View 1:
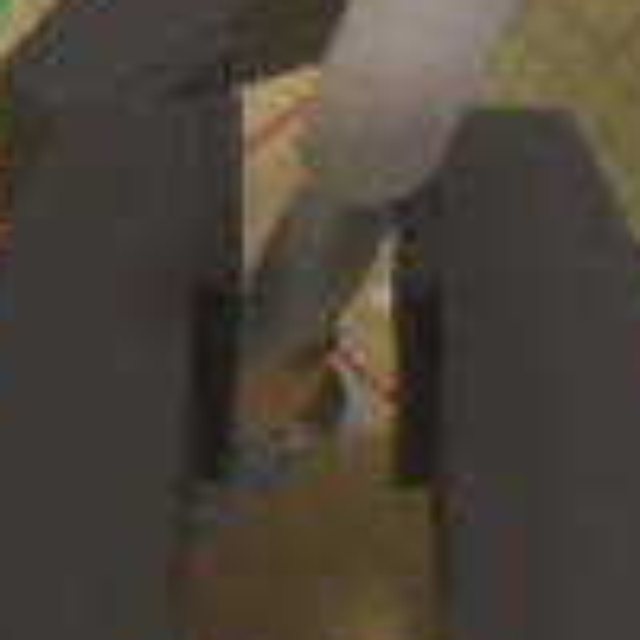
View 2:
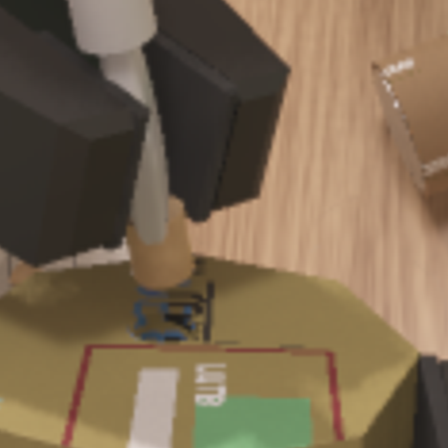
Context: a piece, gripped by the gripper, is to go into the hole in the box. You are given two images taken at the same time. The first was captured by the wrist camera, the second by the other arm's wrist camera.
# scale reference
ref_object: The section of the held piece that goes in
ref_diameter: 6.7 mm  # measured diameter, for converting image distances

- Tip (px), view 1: x=261, y=388
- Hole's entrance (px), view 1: x=292, y=398
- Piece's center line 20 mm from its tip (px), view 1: x=334, y=220
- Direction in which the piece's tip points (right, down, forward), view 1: [-0.24, 0.67, 0.70]
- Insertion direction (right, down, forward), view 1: [-0.01, 0.70, 0.71]
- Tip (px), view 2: x=164, y=272
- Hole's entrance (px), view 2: x=164, y=327
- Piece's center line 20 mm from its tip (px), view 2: x=131, y=107
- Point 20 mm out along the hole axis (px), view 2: x=165, y=150
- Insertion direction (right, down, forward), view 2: [-0.01, 0.95, 0.31]
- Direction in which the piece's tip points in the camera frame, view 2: [0.16, 0.88, 0.44]
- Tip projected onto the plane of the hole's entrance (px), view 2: x=164, y=315
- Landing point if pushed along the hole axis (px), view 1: x=261, y=428
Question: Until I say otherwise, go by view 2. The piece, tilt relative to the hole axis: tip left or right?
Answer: Right
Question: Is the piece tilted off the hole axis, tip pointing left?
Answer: No
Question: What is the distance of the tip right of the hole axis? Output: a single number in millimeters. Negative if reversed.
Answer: 0.0
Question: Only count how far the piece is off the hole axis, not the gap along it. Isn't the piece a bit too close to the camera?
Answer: No
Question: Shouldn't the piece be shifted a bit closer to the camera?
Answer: Yes
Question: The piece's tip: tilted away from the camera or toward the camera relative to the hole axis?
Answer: Away
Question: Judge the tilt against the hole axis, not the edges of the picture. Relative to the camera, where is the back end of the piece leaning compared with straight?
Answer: Toward the camera
